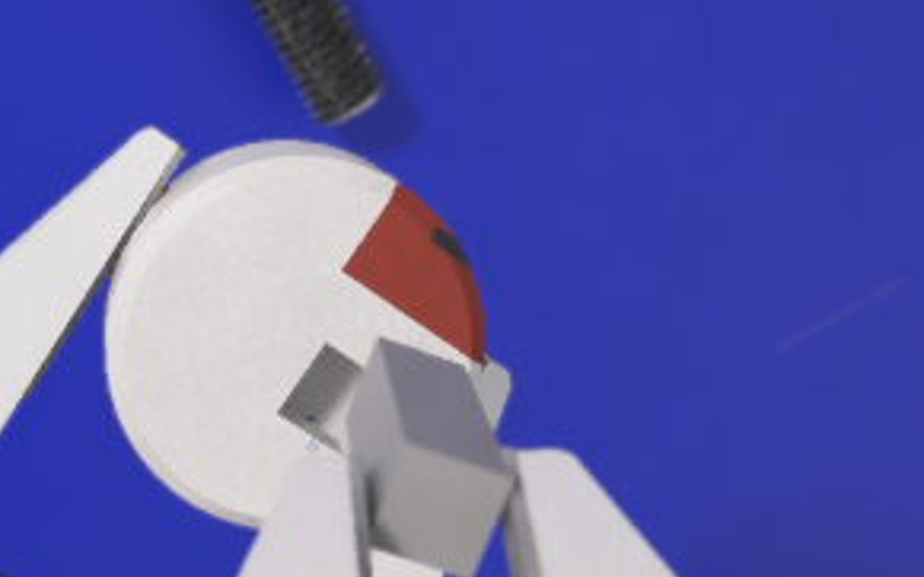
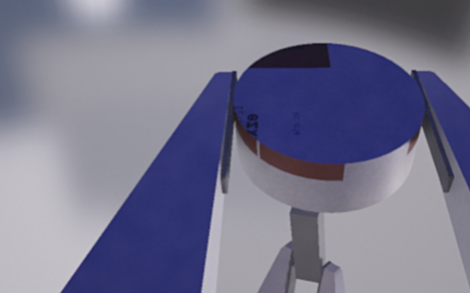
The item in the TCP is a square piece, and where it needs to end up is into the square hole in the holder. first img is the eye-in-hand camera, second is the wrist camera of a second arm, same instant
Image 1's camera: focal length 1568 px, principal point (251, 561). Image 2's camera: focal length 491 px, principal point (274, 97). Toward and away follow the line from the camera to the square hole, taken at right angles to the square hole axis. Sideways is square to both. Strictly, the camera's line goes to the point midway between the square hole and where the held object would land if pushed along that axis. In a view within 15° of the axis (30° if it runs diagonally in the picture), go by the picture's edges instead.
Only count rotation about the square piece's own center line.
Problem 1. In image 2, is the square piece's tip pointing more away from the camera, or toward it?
toward

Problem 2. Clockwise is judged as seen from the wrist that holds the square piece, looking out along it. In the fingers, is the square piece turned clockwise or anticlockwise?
clockwise

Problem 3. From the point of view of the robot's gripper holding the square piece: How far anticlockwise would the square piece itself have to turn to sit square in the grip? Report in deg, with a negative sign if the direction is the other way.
21
